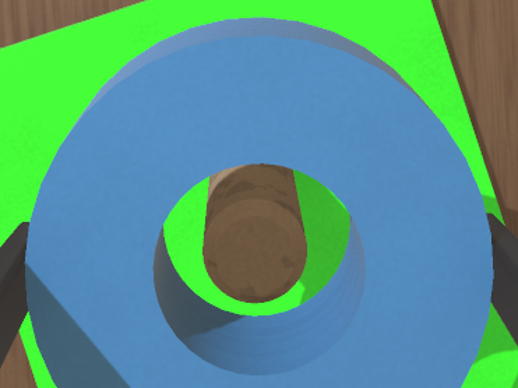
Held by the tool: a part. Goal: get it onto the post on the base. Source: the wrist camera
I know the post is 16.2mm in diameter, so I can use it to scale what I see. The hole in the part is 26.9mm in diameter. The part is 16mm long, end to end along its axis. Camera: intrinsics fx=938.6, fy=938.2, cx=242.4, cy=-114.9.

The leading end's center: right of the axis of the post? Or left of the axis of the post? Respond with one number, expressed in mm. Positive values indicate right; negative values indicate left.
0.5
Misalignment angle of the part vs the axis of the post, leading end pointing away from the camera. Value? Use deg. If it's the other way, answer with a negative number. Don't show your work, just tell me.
0
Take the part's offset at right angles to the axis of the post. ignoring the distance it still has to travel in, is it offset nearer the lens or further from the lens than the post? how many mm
nearer the lens, 7.7 mm
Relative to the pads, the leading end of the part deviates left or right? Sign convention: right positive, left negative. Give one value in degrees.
0
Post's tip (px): [255, 256]
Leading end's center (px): [256, 222]
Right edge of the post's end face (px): [295, 254]
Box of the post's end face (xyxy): [215, 216, 294, 296]
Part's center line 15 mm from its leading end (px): [259, 265]
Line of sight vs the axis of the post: 22°
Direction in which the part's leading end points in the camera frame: [-0.01, 0.00, 1.00]
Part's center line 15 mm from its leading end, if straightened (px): [259, 265]
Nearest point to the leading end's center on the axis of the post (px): [256, 276]
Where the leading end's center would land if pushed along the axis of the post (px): [255, 205]
